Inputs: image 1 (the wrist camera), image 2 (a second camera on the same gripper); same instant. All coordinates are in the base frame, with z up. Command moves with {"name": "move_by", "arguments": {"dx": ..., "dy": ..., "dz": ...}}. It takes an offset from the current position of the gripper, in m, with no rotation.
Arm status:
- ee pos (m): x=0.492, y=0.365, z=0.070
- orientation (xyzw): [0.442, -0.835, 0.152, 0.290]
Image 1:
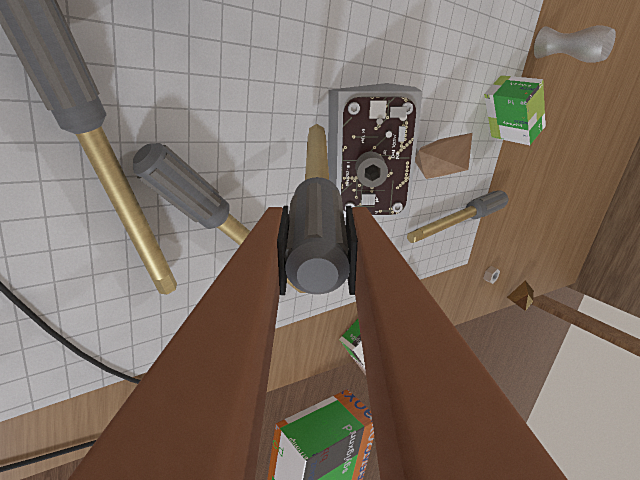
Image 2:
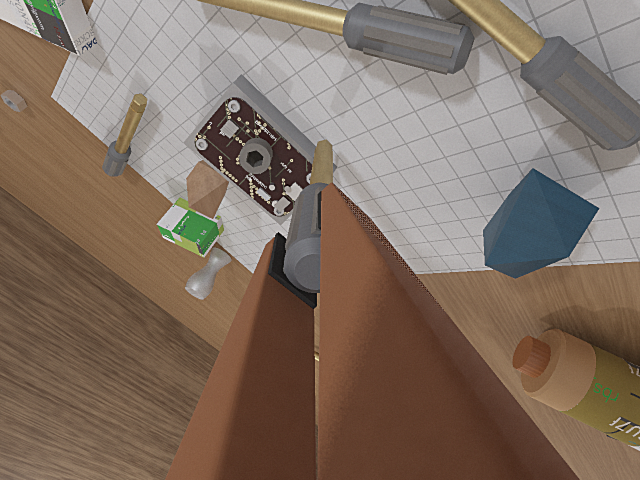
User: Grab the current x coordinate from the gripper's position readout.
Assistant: 0.492 m
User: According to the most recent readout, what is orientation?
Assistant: [0.442, -0.835, 0.152, 0.290]
